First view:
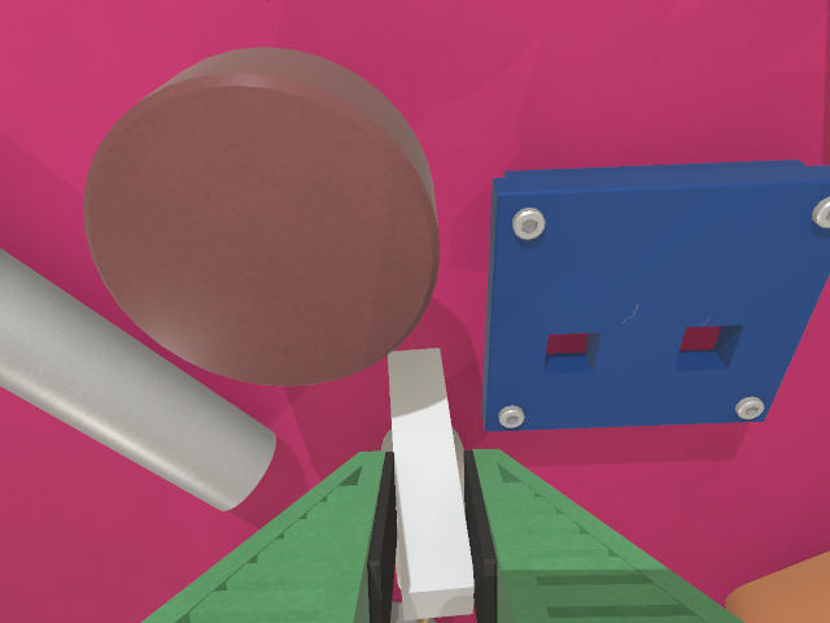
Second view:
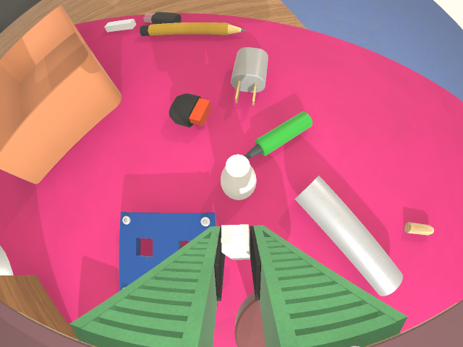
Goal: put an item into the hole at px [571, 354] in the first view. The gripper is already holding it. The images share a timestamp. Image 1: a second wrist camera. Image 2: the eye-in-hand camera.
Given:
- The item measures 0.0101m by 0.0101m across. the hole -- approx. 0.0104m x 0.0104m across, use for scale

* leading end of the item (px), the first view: (414, 367)
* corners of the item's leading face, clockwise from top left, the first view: (387, 351), (439, 347), (439, 381), (390, 385)
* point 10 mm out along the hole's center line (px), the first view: (584, 387)
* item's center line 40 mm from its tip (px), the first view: (435, 571)
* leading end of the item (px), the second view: (241, 250)
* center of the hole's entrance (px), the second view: (186, 249)
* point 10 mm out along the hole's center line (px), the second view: (182, 250)
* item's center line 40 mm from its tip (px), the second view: (235, 240)
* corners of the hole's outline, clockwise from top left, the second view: (178, 240), (195, 240), (195, 258), (178, 257)
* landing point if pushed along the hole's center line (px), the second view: (241, 250)
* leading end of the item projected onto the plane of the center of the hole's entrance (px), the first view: (414, 357)

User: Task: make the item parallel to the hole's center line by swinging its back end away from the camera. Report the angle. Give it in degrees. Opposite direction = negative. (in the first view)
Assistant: -8.9

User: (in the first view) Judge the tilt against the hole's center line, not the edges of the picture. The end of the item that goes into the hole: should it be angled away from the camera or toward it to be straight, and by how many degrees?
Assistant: Away from the camera, 8.9°

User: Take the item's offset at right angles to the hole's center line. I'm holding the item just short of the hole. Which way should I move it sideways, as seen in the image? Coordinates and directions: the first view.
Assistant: Right.
